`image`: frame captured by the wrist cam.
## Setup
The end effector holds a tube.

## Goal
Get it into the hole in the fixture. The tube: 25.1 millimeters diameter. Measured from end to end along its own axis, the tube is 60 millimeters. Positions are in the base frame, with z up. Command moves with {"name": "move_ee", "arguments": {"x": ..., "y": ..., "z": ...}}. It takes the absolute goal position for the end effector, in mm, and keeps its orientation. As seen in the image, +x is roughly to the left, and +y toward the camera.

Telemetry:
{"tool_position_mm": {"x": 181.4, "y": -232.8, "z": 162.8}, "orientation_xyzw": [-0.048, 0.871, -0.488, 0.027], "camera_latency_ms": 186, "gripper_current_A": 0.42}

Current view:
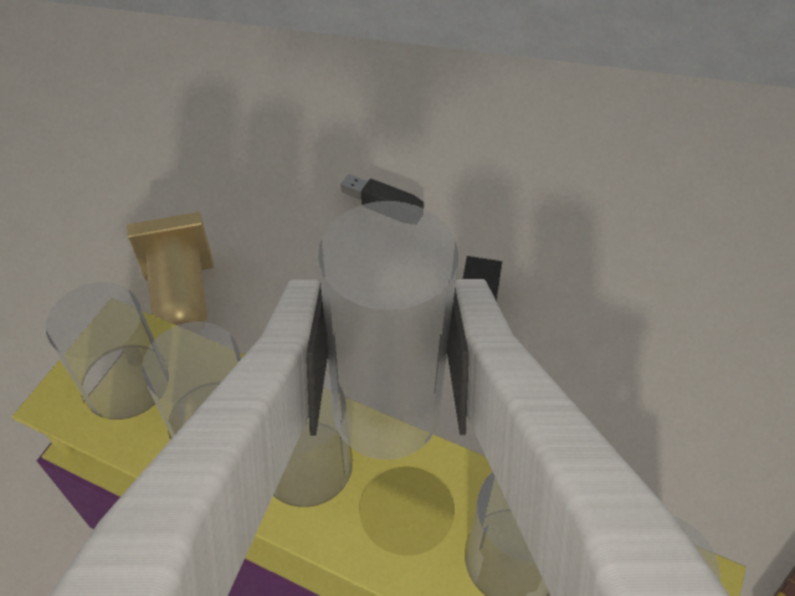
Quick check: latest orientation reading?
[-0.048, 0.871, -0.488, 0.027]
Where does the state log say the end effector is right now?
{"x": 181.4, "y": -232.8, "z": 162.8}
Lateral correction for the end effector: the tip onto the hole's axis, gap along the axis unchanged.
{"name": "move_ee", "arguments": {"x": 175.3, "y": -226.7, "z": 162.8}}
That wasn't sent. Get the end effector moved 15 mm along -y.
{"name": "move_ee", "arguments": {"x": 181.4, "y": -247.8, "z": 162.8}}
